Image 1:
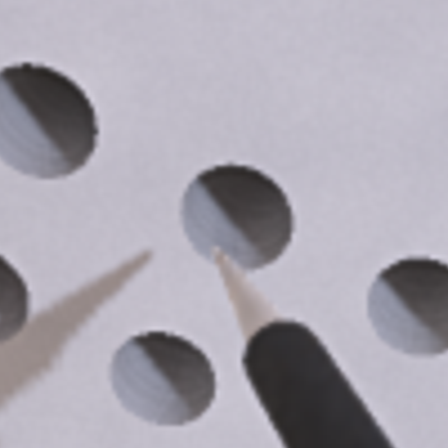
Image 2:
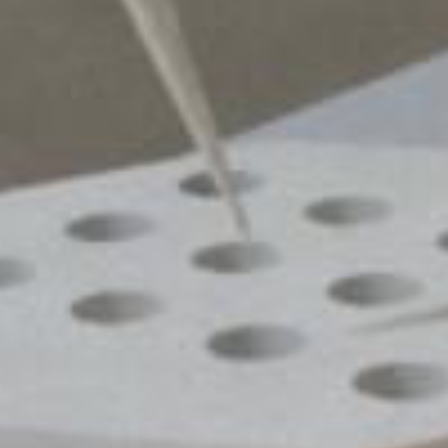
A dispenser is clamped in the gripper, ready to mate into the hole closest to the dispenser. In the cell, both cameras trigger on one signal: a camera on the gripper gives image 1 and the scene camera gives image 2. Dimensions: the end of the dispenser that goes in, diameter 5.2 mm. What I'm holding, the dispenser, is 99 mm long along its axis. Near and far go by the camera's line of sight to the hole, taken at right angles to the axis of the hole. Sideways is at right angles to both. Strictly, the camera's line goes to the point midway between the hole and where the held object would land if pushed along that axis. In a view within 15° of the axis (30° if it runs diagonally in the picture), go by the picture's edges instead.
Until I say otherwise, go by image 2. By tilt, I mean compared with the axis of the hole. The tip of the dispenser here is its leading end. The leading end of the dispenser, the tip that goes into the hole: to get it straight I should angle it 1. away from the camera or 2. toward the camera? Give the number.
2
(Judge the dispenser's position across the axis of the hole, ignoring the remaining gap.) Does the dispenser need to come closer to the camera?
No.
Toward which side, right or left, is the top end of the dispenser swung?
left
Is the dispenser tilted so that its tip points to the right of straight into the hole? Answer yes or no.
yes
